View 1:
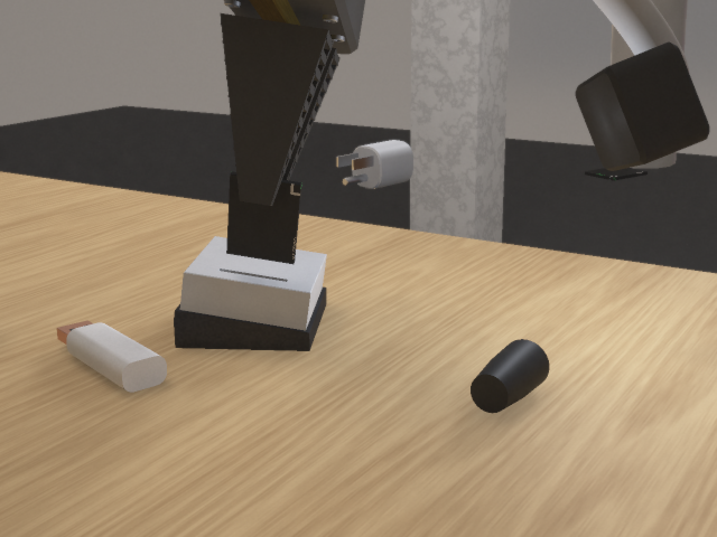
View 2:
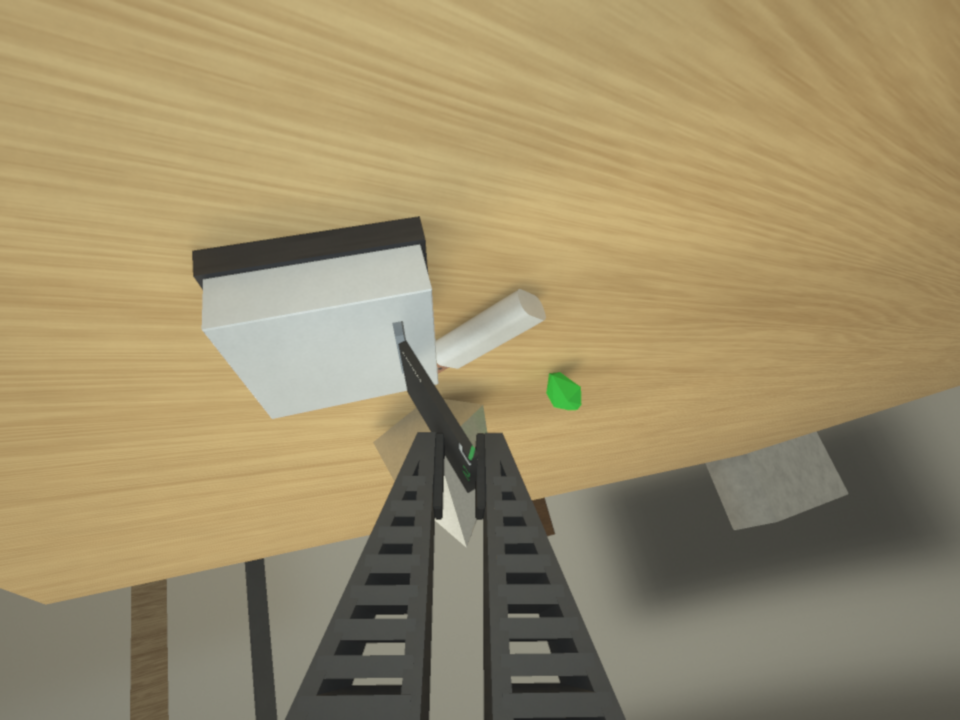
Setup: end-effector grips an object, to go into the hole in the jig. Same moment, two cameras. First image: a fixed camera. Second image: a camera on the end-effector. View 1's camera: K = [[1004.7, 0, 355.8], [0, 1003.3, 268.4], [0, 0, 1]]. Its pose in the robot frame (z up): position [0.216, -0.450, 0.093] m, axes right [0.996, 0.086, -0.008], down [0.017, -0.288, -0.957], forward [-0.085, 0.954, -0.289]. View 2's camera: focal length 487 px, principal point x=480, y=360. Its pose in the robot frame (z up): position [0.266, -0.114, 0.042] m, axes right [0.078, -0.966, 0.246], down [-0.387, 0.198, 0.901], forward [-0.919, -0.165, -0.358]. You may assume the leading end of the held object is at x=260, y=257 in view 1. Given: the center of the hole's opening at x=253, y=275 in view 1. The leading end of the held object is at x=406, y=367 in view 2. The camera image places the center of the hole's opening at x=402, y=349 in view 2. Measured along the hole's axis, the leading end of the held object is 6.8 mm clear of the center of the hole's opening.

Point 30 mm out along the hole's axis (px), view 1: x=262, y=193
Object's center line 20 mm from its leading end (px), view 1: x=264, y=209
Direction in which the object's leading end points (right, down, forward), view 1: [-0.11, 0.82, 0.56]
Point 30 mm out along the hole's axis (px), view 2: x=425, y=457
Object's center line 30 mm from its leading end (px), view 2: x=468, y=468
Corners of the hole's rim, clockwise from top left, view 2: x=392, y=322, x=403, y=320, x=411, y=371, x=402, y=373
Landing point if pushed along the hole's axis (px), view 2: x=401, y=345
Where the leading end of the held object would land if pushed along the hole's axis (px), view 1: x=258, y=275
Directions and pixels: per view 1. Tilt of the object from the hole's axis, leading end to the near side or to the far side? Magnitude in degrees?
Far side, 17°
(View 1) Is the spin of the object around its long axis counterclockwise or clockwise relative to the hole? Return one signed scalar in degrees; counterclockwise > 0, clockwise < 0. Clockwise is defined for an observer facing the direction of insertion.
0
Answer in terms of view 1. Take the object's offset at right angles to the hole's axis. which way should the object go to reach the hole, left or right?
left
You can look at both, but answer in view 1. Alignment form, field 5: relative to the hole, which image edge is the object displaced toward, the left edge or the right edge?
Right edge
